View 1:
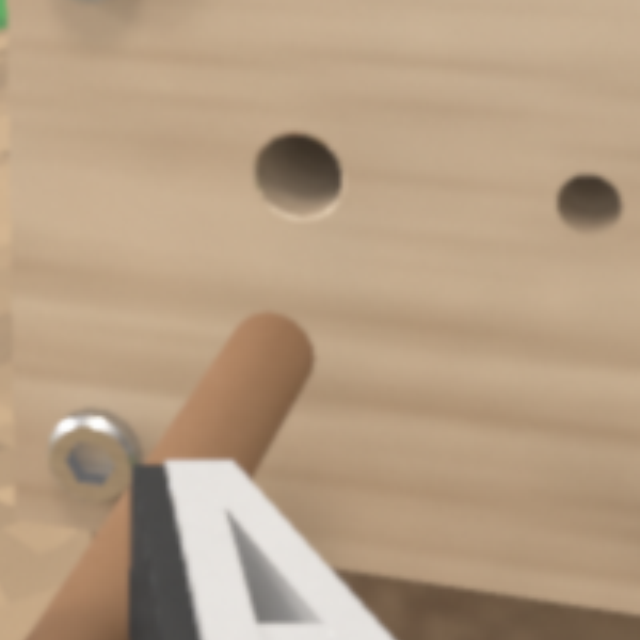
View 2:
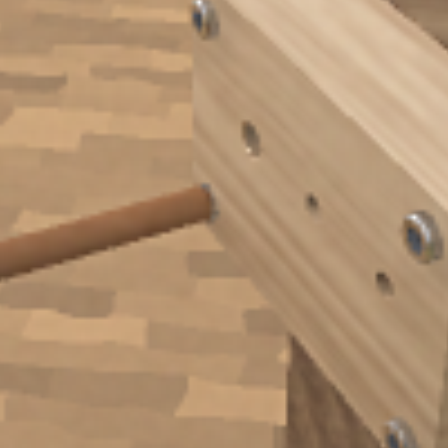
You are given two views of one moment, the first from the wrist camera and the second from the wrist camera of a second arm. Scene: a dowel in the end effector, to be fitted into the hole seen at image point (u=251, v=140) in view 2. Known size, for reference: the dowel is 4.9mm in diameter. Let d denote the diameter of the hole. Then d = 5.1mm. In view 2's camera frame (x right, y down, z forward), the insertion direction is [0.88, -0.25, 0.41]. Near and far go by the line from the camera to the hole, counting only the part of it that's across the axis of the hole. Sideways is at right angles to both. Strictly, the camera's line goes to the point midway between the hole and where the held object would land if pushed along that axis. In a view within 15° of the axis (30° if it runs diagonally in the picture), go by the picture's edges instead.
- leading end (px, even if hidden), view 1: (274, 349)
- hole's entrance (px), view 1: (298, 176)
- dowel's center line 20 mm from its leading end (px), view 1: (182, 497)
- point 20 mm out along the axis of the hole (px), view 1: (220, 303)
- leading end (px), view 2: (208, 201)
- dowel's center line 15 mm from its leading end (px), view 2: (105, 230)
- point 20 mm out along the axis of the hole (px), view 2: (115, 182)
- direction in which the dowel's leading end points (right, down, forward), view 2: [0.88, -0.22, 0.42]
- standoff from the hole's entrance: 7 mm
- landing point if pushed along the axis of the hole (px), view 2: (250, 188)
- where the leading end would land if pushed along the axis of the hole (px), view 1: (297, 305)
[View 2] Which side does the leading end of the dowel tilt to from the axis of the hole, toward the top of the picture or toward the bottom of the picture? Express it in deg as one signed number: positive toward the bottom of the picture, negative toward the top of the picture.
2
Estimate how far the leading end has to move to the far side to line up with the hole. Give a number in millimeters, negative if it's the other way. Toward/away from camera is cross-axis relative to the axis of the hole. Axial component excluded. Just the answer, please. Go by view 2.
-5
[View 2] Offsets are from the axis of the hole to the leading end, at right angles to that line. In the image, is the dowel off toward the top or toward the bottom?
Bottom
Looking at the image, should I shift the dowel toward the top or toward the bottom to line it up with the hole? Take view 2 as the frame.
Shift it toward the top of the image.
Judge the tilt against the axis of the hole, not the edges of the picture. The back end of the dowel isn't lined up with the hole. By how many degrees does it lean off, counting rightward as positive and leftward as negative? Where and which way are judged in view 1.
-2°
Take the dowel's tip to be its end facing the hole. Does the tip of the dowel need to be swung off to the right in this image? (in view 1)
No.
